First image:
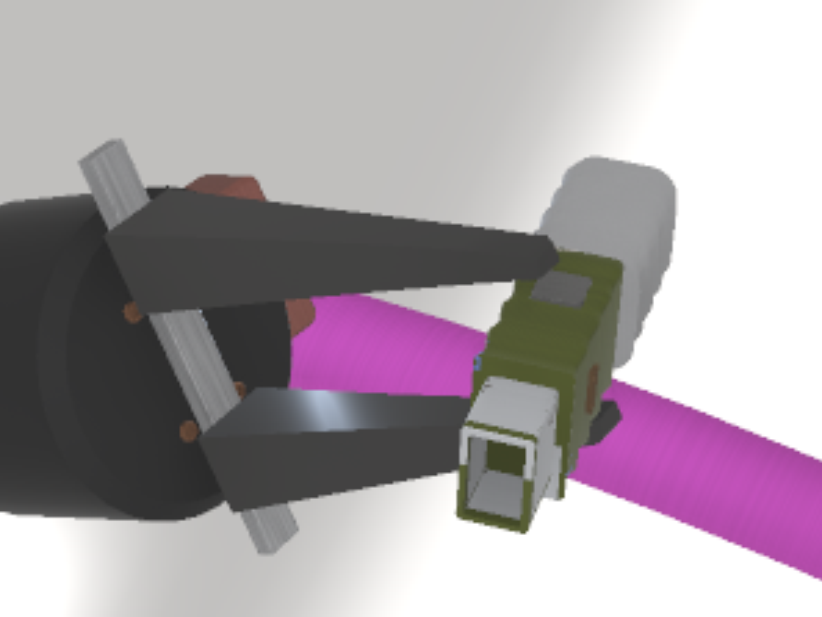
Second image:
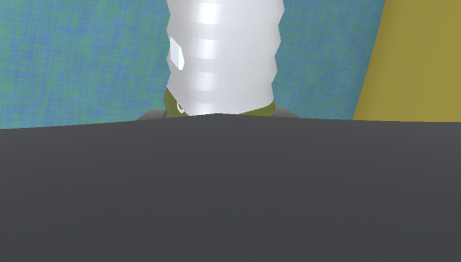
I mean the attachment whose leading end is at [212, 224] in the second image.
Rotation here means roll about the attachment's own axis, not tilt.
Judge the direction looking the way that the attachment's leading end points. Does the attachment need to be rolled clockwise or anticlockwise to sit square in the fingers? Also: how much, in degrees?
26.1 degrees clockwise

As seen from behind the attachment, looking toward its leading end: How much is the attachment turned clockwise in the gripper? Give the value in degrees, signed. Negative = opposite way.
-26.1

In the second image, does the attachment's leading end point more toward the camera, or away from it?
Away
